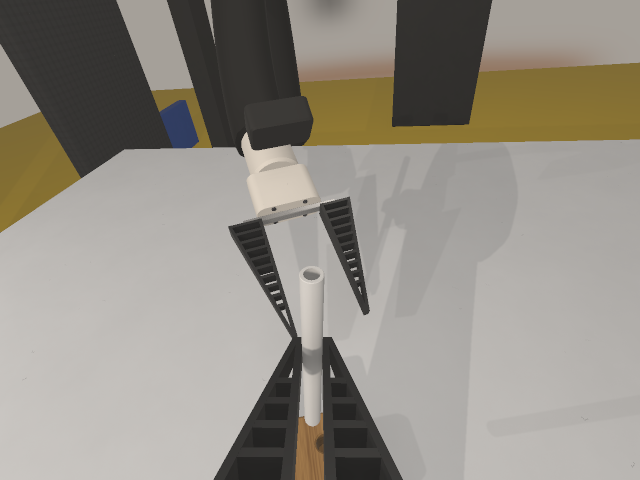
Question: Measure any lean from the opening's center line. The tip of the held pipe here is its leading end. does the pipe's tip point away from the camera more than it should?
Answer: yes
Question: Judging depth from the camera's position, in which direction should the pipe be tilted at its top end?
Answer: Away from the camera's position
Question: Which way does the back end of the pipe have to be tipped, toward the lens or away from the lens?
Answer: Away from the lens
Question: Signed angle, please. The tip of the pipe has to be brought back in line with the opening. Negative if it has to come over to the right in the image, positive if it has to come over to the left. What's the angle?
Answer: -6°
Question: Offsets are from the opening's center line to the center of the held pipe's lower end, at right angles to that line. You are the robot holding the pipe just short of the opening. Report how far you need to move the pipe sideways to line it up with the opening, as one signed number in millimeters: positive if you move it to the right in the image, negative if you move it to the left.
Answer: +4.0 mm
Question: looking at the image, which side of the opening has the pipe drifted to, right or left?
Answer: left
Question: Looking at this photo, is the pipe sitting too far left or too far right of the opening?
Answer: It's sitting too far left.
